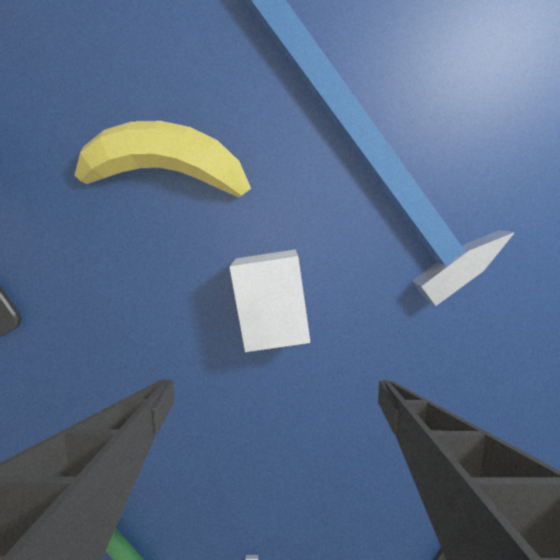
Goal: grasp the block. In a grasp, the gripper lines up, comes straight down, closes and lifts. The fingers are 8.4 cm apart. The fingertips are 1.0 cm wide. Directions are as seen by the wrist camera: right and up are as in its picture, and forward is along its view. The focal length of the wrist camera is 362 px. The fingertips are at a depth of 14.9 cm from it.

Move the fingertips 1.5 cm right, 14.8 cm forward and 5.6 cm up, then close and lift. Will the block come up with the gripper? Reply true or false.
false

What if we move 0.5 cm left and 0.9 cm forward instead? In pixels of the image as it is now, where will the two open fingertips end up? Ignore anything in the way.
[168, 383] and [360, 384]

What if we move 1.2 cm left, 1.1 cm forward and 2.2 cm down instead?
[153, 431] and [343, 431]

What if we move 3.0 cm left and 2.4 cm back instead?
[67, 411] and [311, 412]

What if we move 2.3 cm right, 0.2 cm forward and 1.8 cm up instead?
[229, 346] and [430, 347]

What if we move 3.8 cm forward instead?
[195, 367] and [358, 367]

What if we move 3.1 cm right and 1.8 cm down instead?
[250, 433] and [453, 434]

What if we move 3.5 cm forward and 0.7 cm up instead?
[193, 355] and [358, 356]

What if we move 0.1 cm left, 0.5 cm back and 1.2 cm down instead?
[167, 424] and [378, 424]
